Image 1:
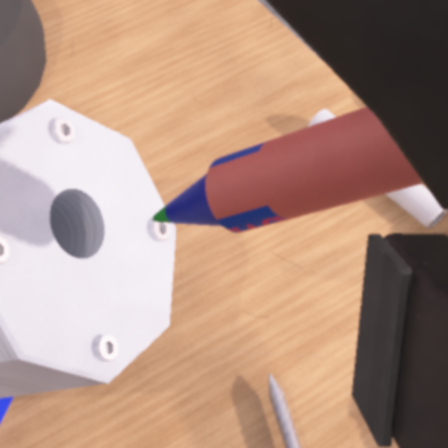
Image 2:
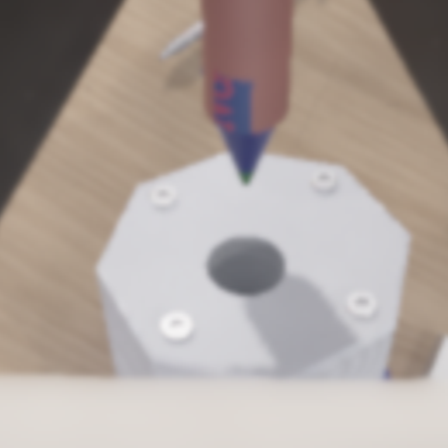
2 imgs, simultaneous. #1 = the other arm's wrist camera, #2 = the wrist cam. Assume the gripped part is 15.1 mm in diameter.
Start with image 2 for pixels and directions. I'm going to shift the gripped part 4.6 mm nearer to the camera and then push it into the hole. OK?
Yes. It's already straight, so go ahead.
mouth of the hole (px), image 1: (77,223)
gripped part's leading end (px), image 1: (154,218)
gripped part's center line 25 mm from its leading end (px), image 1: (247,189)
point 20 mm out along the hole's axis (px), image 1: (140,202)
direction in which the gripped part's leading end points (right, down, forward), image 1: [-0.66, 0.17, 0.73]
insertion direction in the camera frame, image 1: [-0.66, 0.17, 0.73]
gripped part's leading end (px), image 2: (245,183)
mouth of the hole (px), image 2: (246,265)
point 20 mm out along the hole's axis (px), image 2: (246,202)
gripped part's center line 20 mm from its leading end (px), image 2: (246,108)
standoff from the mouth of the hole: 20.3 mm
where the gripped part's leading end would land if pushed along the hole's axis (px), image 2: (245,247)
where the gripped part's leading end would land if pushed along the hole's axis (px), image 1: (90,238)
